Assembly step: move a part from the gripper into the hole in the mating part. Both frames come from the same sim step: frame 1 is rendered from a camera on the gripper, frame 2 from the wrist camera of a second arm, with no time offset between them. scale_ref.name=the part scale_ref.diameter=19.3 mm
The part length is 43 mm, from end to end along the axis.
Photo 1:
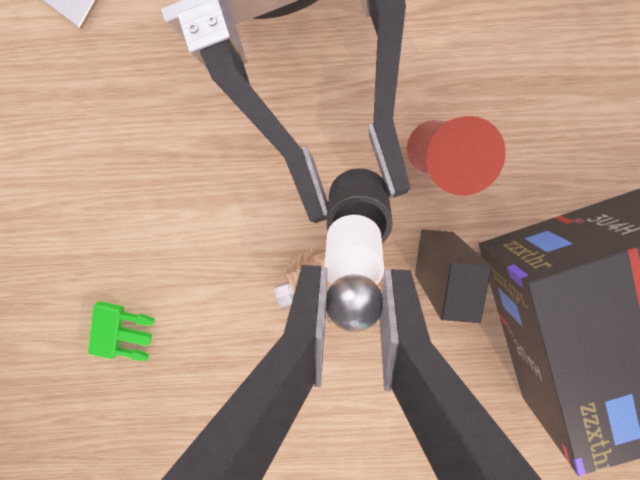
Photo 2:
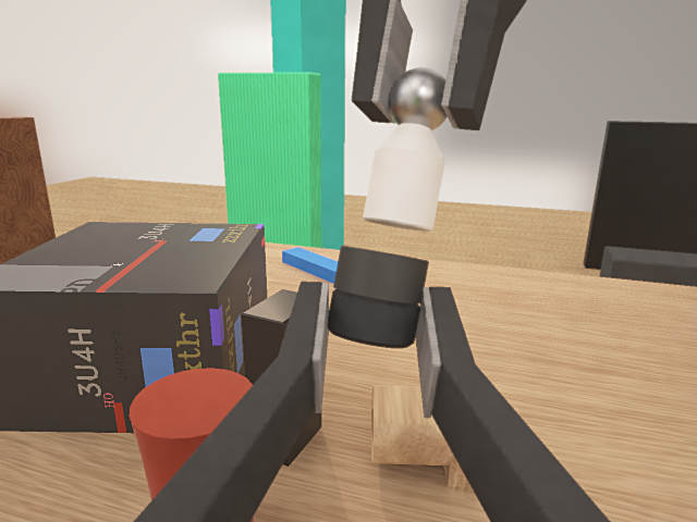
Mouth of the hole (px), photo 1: x=359, y=225
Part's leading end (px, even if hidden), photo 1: x=353, y=237
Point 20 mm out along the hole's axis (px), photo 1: x=360, y=257
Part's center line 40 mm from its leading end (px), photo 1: x=354, y=315
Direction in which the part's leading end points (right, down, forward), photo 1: [0.06, -0.57, 0.82]
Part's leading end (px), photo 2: x=397, y=225
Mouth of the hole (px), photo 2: x=384, y=252
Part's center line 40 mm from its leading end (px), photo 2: x=423, y=81
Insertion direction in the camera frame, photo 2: [-0.18, 0.98, 0.02]
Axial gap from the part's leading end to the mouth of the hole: 7.9 mm
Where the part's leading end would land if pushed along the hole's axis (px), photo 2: x=392, y=254
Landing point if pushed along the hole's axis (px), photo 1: x=353, y=225

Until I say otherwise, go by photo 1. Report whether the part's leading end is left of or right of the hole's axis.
Left

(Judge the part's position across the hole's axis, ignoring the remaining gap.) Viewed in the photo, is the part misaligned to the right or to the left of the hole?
Left

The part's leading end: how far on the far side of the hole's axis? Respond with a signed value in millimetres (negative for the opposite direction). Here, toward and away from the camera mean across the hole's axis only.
0.0

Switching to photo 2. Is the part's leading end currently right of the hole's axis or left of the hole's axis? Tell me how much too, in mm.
Right, 2.0 mm

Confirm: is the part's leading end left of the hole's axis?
No
